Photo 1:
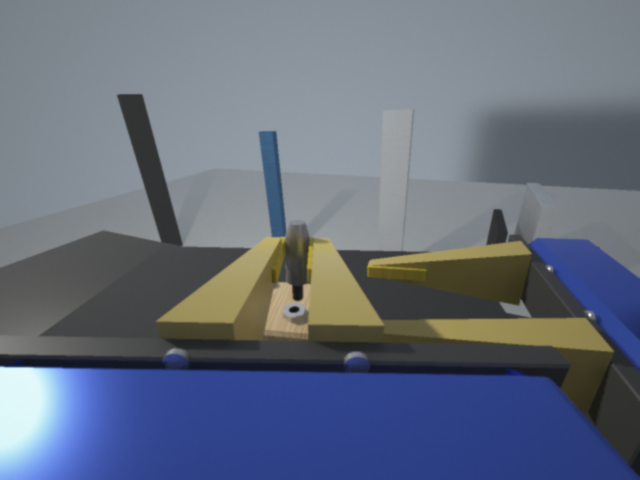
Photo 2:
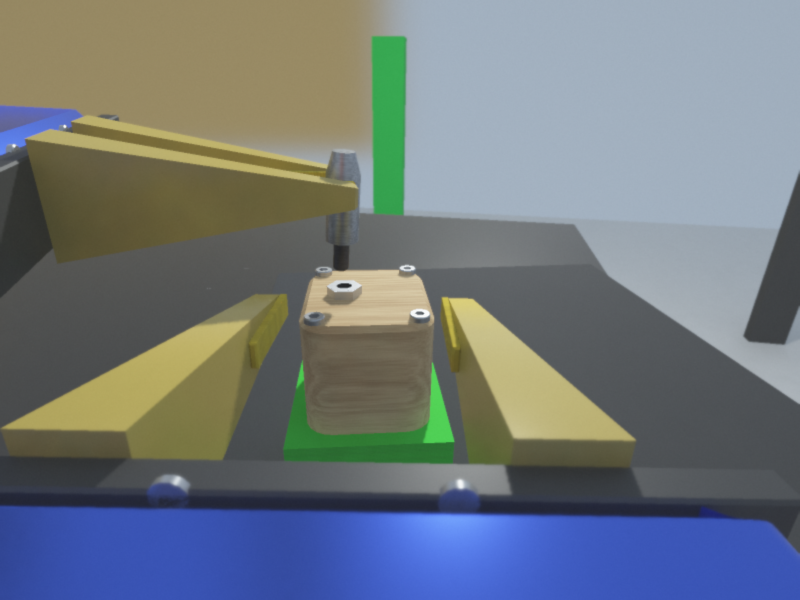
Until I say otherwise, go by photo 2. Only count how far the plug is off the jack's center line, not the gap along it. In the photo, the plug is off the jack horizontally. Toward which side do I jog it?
The right side
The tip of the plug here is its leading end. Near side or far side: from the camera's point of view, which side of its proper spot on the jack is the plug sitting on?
Near side
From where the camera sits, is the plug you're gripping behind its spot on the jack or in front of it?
In front
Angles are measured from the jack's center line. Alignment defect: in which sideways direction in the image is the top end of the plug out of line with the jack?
Right
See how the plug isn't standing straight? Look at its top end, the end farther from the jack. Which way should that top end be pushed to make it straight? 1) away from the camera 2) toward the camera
1
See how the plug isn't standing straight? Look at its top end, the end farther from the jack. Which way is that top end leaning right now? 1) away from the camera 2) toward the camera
2
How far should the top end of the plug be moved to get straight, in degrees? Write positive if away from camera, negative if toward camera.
+4°
